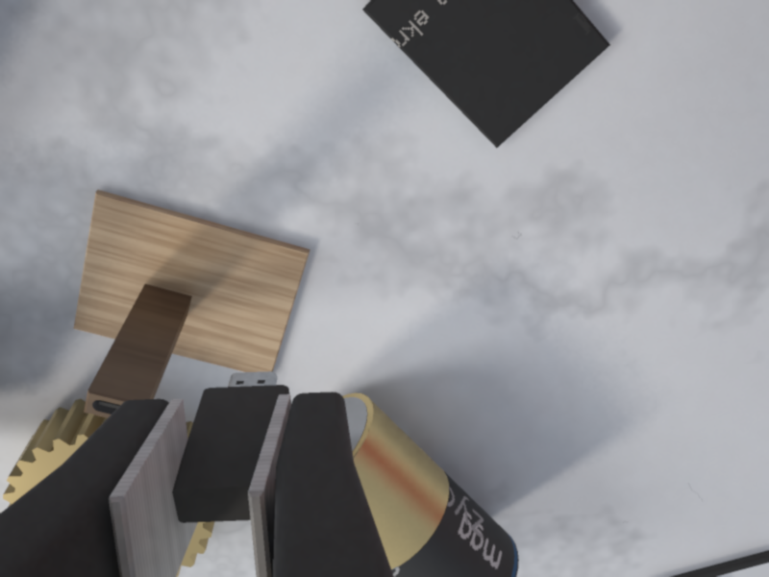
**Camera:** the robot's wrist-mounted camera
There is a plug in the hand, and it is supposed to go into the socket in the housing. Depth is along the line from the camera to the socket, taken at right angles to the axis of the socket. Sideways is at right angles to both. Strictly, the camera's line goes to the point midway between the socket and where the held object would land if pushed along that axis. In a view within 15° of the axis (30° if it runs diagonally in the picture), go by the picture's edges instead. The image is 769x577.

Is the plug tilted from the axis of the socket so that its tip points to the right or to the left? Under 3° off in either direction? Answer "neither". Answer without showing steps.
neither
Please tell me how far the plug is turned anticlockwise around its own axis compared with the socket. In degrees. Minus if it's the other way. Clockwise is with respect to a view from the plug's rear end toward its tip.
20
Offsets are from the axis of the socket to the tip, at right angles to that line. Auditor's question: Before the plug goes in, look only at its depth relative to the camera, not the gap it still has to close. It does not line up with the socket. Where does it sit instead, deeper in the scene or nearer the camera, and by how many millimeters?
Nearer the camera, 22.4 mm
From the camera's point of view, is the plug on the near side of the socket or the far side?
The near side.
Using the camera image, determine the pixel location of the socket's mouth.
(115, 409)
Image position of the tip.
(254, 377)
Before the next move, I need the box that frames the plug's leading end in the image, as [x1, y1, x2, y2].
[230, 370, 277, 383]
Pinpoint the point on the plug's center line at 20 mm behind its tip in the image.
(236, 451)
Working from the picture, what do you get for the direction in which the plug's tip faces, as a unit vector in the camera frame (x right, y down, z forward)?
[-0.01, -0.48, 0.88]
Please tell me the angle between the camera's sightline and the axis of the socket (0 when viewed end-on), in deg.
40
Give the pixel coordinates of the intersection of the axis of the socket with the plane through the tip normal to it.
(103, 434)
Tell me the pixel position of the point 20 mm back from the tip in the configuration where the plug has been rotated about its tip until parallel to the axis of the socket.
(237, 451)
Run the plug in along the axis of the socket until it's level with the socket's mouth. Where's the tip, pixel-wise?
(259, 353)
